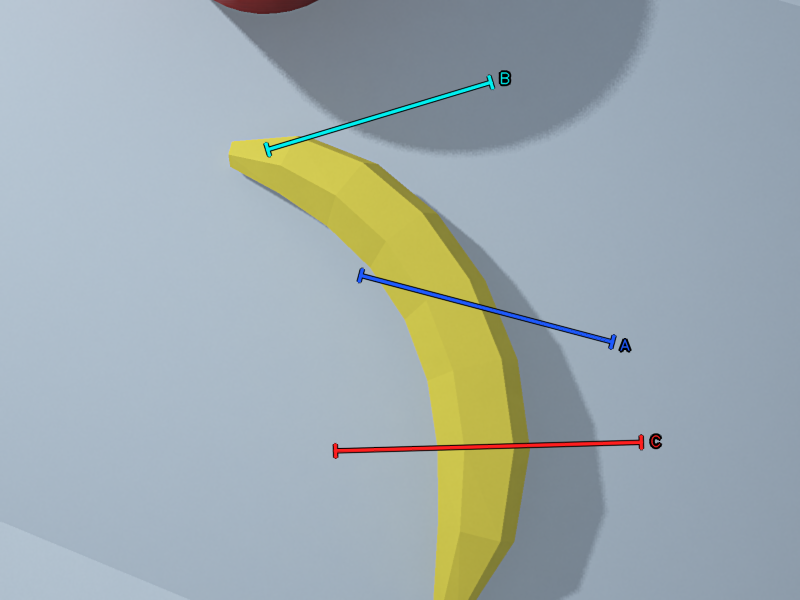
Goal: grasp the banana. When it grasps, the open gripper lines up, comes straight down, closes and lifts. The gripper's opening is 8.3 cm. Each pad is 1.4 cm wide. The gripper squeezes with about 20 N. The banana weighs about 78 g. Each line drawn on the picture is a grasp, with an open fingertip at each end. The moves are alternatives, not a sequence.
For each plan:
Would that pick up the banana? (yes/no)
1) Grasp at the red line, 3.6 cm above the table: no
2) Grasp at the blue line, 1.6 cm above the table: no
